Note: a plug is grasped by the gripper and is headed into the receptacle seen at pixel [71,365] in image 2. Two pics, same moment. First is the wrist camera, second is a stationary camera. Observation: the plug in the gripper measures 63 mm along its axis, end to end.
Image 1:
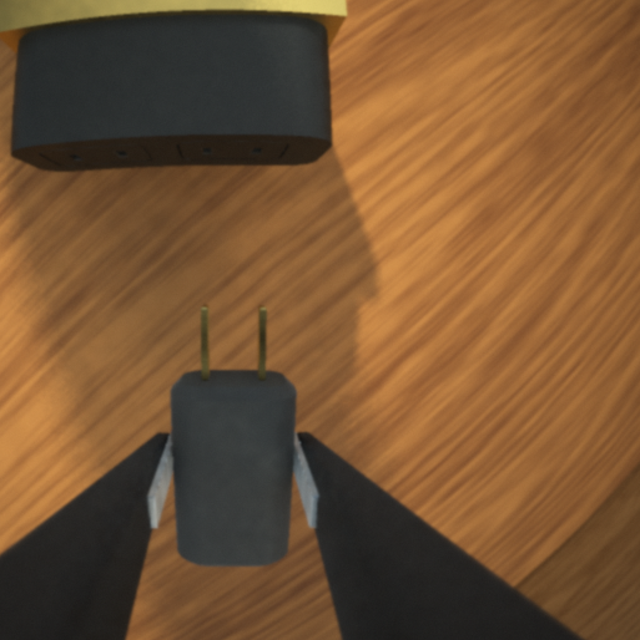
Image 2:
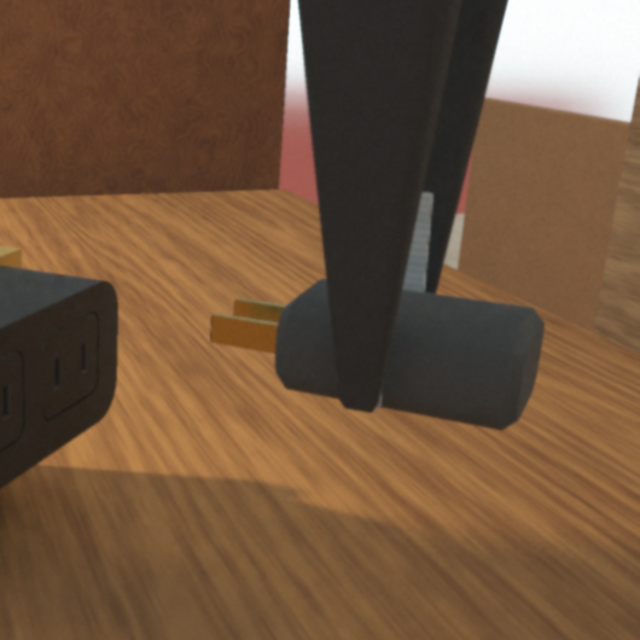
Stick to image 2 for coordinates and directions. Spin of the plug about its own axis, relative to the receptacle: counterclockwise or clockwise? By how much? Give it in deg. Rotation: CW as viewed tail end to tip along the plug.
1° counterclockwise

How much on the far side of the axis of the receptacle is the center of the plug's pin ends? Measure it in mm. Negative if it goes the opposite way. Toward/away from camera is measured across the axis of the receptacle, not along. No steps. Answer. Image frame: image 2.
-6.2

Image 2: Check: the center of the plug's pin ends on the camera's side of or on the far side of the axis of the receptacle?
Camera's side

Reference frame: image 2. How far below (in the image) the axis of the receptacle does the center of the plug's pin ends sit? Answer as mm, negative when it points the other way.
-16.4

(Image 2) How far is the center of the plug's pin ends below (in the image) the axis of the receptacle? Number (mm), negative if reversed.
-16.4

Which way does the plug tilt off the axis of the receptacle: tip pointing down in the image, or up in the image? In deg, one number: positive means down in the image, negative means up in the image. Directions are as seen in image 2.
0

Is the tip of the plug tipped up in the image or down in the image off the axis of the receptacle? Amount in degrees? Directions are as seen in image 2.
0°
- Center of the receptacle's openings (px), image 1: [232, 151]
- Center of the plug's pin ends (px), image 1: [233, 306]
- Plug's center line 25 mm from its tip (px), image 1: [233, 413]
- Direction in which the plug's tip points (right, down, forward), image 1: [0.00, -0.98, -0.19]
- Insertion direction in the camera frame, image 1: [-0.01, -0.98, -0.18]
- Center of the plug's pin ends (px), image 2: [222, 319]
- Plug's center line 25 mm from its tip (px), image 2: [334, 337]
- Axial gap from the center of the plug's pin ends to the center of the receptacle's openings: 38.4 mm
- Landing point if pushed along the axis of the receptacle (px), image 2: [71, 295]
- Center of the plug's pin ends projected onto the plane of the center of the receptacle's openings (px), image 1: [232, 134]
